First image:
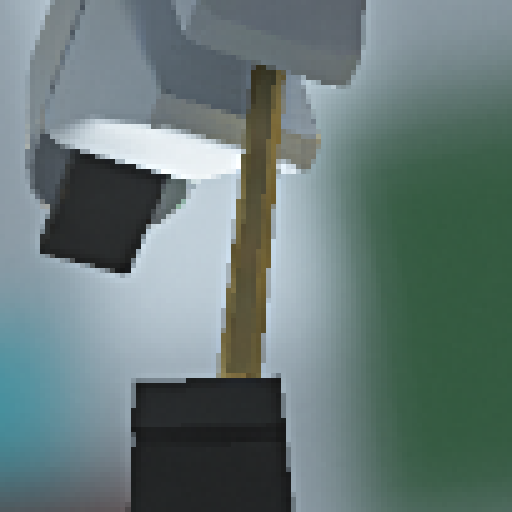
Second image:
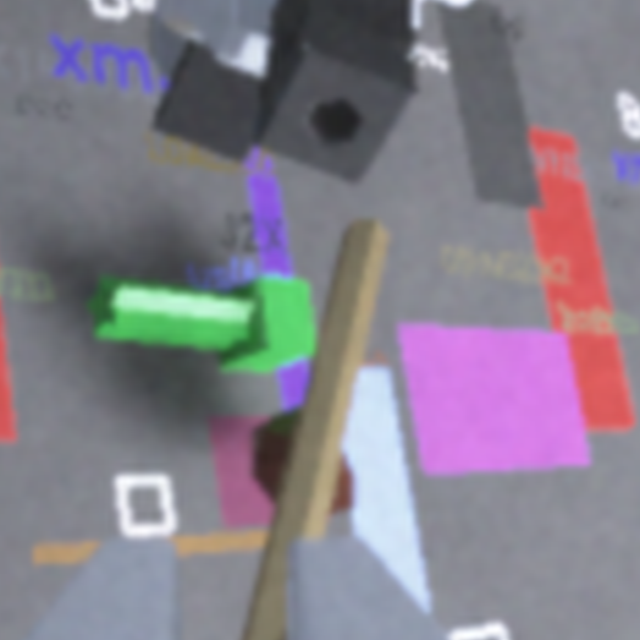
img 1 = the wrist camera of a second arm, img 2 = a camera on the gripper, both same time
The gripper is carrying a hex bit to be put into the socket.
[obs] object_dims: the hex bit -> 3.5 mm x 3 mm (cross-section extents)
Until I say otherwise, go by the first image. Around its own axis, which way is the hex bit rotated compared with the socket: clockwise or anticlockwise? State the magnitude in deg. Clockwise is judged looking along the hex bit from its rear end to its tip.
Can't tell exactly from this view: probably between 11.0 degrees clockwise and 19.0 degrees anticlockwise. I'd look again from closer, or from another side.
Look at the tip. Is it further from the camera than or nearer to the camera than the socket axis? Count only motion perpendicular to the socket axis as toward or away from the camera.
Further
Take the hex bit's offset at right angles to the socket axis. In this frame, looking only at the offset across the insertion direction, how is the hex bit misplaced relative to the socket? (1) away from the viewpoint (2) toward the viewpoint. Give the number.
1
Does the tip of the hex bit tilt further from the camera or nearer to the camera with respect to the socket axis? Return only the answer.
Further
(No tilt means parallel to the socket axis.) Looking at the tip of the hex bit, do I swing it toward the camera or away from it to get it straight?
Toward
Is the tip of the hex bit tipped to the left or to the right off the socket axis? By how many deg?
Left, 6.4 degrees
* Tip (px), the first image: [238, 386]
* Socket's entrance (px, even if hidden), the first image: [207, 424]
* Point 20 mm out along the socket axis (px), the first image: [202, 261]
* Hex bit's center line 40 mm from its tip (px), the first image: [266, 98]
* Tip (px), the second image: [366, 232]
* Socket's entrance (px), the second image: [333, 121]
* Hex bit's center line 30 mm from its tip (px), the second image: [291, 553]
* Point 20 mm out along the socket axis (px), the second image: [322, 288]
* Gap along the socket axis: 8.8 mm
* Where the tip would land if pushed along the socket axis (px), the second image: [368, 163]
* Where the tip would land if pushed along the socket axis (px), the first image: [242, 464]
